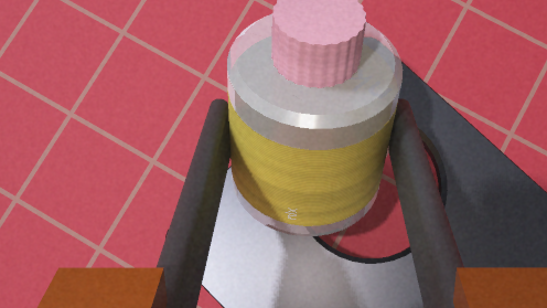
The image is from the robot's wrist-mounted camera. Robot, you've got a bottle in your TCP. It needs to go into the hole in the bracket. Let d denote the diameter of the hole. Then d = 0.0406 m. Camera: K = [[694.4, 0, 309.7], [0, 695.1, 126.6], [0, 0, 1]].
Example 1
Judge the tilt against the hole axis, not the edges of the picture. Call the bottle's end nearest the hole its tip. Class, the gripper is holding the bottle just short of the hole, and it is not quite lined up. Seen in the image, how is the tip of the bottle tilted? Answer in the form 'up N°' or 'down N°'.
down 31°
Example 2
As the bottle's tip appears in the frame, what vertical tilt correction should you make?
Tip tilted up
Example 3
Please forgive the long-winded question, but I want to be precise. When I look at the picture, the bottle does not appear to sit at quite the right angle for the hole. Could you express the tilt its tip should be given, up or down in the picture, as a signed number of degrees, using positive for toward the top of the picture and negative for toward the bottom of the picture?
+31°
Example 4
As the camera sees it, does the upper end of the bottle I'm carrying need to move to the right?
No
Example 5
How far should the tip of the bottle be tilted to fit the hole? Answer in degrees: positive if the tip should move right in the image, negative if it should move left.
+4°
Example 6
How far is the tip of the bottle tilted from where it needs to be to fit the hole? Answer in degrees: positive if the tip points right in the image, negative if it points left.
-4°
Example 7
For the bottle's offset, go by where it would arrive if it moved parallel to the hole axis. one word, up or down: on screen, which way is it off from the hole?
up
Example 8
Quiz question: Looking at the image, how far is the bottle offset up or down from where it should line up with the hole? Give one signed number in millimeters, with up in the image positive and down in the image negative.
+0.6 mm
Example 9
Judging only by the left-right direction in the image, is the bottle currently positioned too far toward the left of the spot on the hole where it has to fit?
Yes
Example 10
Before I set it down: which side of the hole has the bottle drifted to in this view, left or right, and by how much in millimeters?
Left, 17.9 millimeters
